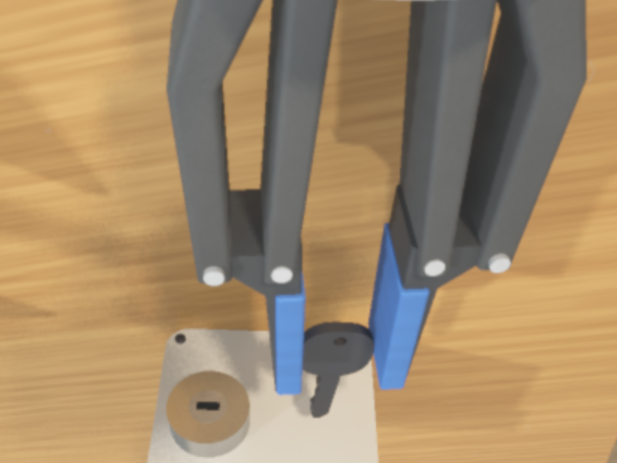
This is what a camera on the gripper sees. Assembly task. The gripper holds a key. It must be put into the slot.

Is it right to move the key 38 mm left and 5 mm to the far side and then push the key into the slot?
No. Tilt the key's rear end 5° left and 2° to the near side, pivoting on its leading end. Twist it 5° clockwise, as seen from its rear end. Then make that move, and push it straight in.

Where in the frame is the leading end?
(315, 414)

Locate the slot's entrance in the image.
(208, 405)

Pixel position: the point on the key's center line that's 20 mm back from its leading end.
(325, 382)

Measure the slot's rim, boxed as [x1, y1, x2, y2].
[195, 401, 220, 410]

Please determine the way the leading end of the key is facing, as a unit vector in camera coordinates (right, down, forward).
[-0.13, 0.61, 0.79]

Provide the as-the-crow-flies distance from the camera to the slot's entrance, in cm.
23.1 cm

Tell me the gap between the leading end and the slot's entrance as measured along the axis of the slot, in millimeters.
3

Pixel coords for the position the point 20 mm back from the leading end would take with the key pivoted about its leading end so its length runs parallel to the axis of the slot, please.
(320, 384)

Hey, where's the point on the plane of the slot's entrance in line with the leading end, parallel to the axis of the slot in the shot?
(315, 418)
